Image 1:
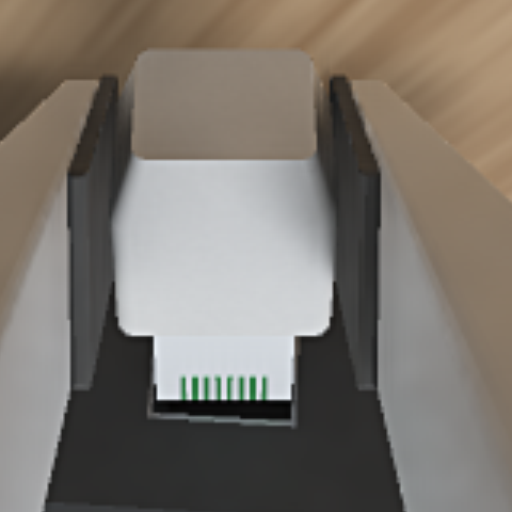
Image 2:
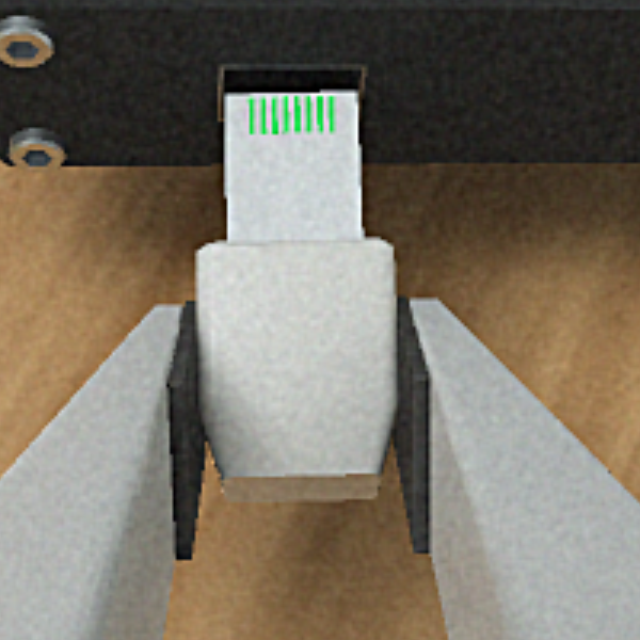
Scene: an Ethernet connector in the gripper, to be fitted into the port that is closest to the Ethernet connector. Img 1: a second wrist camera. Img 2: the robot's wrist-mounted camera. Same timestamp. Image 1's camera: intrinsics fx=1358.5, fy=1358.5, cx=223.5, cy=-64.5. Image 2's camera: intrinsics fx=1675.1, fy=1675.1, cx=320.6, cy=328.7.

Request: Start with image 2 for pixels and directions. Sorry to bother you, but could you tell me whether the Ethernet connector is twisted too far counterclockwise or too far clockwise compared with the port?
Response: Counterclockwise

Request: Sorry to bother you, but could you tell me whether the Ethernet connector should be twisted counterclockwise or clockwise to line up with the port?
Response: Clockwise

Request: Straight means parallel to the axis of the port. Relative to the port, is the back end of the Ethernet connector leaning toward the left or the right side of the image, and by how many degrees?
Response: Toward the left side, 2 degrees

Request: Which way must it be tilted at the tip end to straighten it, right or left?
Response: left

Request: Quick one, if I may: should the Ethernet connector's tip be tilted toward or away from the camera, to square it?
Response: Away
